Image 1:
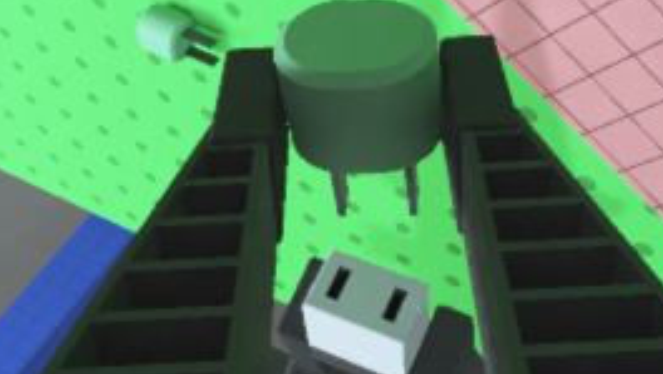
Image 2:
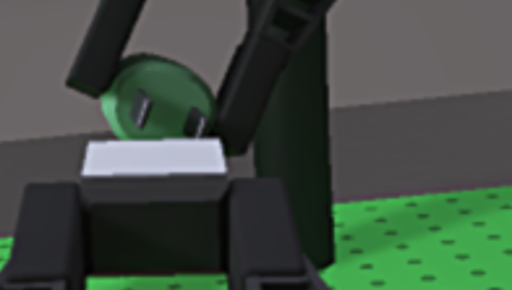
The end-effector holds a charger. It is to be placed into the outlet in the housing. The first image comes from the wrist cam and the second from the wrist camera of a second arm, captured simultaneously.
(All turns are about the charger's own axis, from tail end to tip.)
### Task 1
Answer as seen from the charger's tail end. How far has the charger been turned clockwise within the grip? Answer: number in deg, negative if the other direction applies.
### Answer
+6

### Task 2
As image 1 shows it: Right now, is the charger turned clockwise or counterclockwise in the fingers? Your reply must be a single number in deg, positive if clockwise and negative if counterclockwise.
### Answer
+6

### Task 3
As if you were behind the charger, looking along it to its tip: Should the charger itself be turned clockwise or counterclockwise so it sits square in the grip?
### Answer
Counterclockwise

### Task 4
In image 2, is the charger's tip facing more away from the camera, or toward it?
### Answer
Toward
